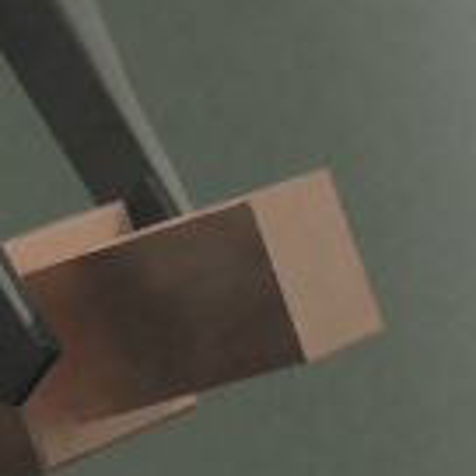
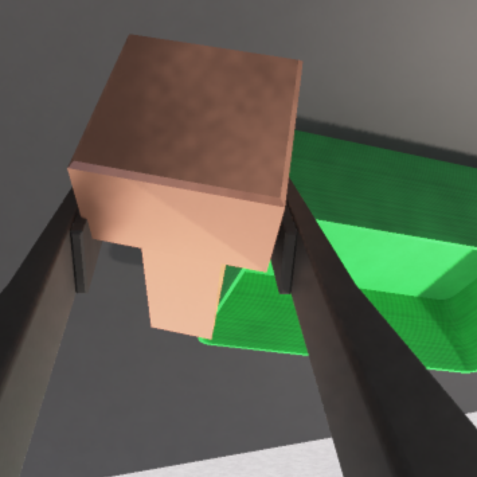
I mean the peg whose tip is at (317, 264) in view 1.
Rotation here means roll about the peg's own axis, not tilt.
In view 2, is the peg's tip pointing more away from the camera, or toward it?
away
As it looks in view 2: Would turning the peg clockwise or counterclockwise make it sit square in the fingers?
counterclockwise
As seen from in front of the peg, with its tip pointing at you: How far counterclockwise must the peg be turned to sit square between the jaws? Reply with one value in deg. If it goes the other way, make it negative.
-12
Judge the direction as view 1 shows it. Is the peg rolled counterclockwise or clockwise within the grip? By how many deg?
counterclockwise, 12°
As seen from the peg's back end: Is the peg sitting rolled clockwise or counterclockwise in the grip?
clockwise
